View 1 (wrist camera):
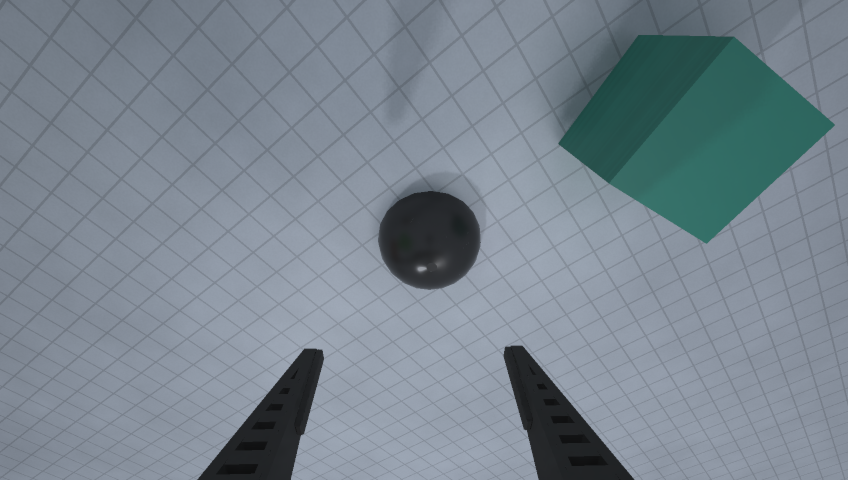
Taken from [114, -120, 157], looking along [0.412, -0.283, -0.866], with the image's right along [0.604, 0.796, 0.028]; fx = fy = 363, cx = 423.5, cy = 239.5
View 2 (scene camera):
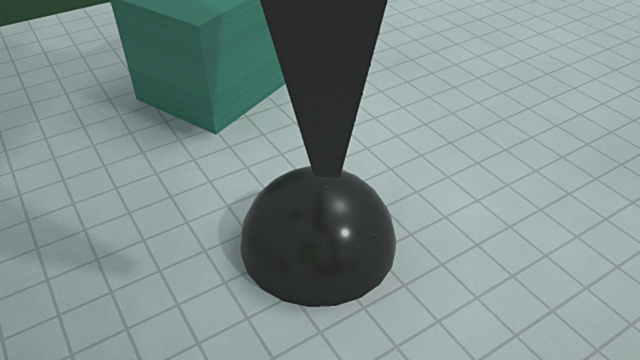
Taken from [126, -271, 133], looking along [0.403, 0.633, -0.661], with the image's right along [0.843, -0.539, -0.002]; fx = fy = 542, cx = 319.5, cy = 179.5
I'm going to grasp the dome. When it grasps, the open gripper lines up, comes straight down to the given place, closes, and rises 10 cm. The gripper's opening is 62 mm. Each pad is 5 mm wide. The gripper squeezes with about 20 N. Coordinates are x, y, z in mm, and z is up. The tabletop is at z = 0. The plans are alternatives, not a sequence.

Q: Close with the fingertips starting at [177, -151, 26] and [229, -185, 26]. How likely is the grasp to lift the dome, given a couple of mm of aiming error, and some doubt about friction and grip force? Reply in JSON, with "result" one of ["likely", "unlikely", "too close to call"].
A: {"result": "unlikely"}

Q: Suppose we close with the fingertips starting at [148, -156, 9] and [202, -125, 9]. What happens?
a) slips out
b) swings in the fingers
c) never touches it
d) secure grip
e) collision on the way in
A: c
